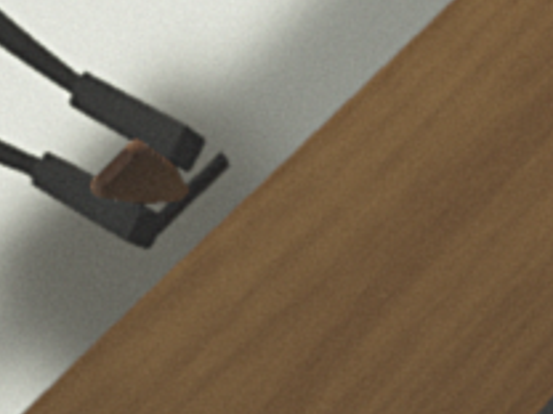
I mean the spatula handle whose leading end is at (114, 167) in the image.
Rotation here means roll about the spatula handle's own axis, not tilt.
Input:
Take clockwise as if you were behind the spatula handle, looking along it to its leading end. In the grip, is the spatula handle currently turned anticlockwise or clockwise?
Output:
Anticlockwise
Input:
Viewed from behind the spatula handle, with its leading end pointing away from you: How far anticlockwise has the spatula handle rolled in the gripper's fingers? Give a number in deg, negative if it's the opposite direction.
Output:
18
